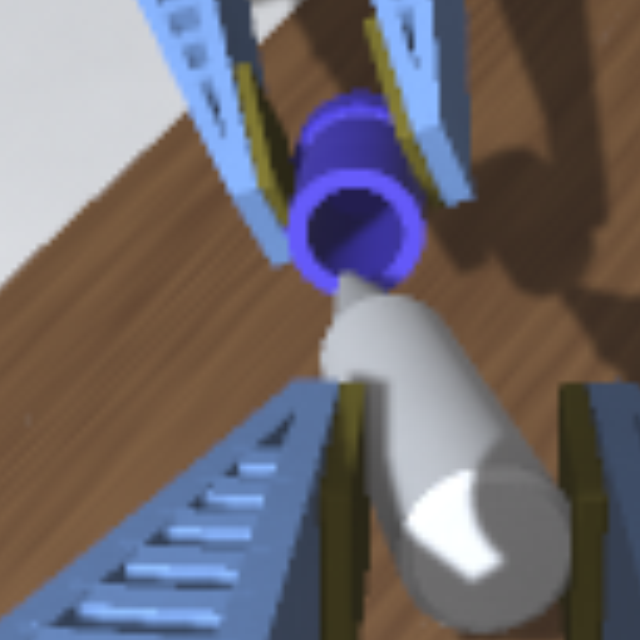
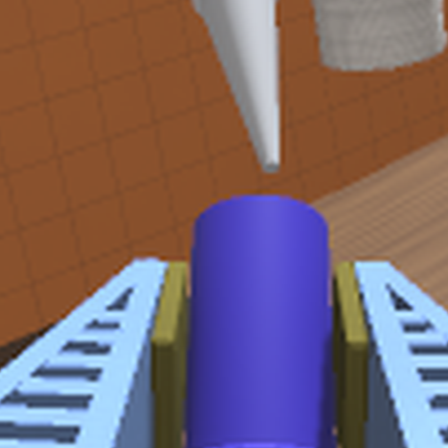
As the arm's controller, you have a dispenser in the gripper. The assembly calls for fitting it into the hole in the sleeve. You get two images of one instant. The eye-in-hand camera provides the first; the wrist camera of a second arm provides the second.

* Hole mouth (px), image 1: [354, 233]
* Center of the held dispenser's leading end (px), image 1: [347, 280]
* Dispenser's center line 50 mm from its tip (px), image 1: [413, 407]
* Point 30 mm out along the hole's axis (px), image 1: [348, 304]
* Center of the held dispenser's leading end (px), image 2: [271, 167]
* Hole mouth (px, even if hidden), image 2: [260, 233]
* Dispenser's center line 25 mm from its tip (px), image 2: [244, 34]
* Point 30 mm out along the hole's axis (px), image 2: [261, 58]
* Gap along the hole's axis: 12 mm
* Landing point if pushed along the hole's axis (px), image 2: [271, 242]
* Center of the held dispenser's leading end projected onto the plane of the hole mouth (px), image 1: [350, 253]
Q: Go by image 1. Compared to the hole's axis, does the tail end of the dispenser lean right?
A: Yes
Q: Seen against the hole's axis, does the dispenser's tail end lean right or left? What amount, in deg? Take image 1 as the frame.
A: Right, 8.3 degrees
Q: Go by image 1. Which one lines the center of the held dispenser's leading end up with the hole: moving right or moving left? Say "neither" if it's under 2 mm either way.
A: neither
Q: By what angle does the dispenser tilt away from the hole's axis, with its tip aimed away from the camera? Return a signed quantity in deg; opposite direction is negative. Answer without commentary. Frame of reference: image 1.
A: +3.7
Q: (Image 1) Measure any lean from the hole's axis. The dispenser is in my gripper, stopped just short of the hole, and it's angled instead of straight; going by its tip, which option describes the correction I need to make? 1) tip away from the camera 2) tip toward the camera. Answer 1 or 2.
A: 2
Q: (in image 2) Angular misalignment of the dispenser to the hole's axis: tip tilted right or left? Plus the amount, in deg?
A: Right, 9.1 degrees
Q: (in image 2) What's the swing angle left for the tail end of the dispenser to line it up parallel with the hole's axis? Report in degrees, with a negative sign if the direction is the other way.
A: -9.1
